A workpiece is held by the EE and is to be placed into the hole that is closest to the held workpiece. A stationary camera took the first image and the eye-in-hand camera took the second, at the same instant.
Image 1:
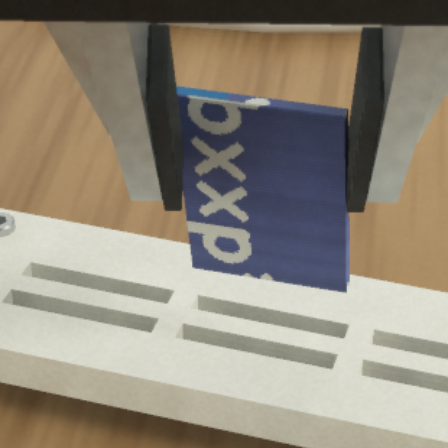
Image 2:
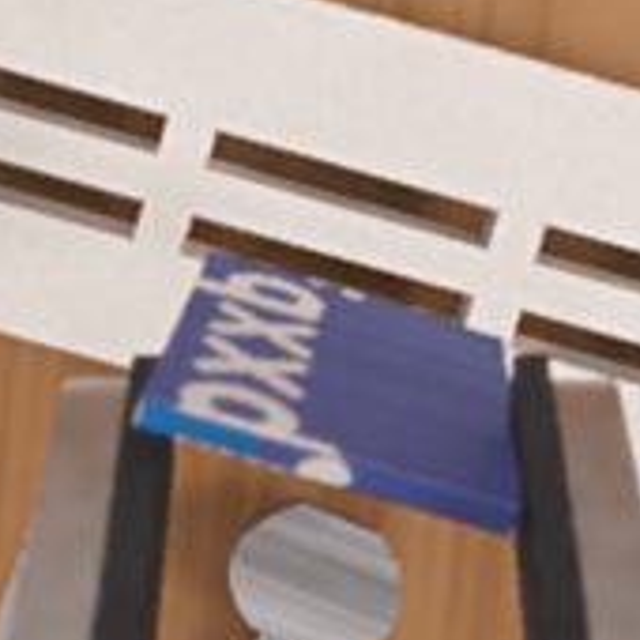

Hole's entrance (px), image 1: (256, 345)
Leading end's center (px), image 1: (270, 276)
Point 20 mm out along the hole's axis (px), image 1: (257, 242)
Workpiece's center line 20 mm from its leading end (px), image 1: (263, 171)
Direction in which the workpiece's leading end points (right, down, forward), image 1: [0.04, 0.69, 0.72]
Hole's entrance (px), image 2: (327, 274)
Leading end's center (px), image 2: (353, 305)
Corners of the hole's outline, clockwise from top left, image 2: (190, 213), (475, 295), (464, 336), (178, 254)
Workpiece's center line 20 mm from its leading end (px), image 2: (338, 396)
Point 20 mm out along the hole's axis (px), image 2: (327, 327)
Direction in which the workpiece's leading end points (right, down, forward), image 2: [0.06, -0.10, 0.99]
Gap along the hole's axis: 14 mm
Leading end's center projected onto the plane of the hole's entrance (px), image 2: (350, 271)
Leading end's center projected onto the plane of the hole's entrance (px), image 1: (269, 344)
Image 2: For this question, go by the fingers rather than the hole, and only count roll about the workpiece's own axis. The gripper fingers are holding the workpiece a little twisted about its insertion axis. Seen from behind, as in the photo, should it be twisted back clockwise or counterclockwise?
Counterclockwise
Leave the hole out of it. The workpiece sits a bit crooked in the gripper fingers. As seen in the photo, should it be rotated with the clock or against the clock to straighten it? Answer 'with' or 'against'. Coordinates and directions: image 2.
against
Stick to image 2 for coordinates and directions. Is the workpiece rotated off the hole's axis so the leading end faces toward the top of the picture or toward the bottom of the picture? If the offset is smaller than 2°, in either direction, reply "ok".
Up
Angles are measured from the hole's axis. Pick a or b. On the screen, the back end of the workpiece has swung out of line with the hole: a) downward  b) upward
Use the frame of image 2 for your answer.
a
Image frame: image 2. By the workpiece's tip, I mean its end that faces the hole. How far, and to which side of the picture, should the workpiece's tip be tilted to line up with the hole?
4° to the left
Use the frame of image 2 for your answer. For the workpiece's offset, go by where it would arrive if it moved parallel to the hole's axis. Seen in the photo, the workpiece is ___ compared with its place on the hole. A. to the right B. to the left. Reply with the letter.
A
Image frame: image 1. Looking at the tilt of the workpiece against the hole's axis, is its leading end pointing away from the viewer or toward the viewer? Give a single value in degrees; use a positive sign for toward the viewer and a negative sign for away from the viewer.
-5
